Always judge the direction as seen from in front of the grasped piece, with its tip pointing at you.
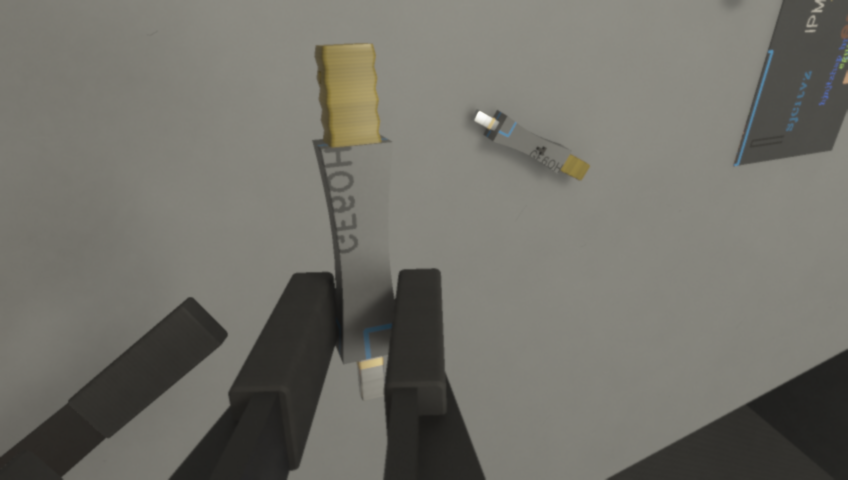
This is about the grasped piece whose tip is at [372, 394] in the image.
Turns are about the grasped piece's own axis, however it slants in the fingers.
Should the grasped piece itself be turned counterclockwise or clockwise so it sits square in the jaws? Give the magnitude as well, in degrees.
19.9 deg counterclockwise

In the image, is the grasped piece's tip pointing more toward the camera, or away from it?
Away

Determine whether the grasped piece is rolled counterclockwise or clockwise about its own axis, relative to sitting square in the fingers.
Clockwise
